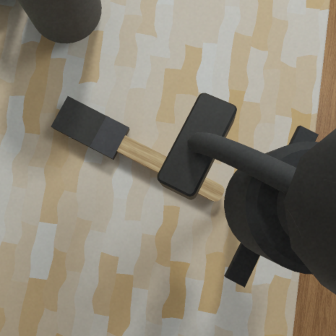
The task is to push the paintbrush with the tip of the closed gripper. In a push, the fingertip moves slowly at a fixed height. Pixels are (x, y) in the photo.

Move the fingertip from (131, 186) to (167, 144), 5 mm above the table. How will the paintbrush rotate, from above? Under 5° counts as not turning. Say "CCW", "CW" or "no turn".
CCW
